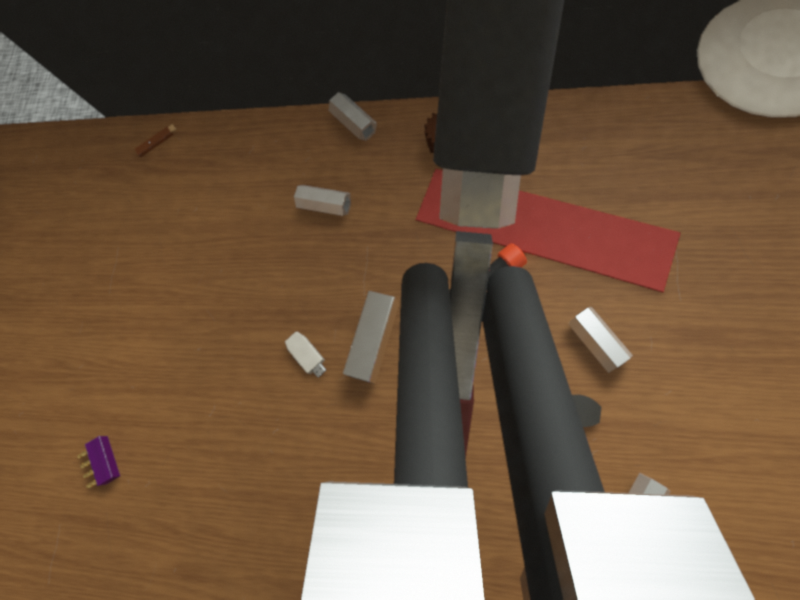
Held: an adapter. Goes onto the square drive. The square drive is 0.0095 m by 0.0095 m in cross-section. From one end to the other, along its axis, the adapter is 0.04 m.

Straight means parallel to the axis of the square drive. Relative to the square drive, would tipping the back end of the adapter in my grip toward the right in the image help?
Yes

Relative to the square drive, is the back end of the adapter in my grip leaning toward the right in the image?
No

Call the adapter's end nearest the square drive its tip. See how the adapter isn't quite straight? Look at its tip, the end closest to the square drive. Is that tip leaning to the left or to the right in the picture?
Right

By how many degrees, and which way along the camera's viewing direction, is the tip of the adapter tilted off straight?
5° toward the camera

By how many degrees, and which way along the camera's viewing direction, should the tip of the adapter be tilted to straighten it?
5° away from the camera
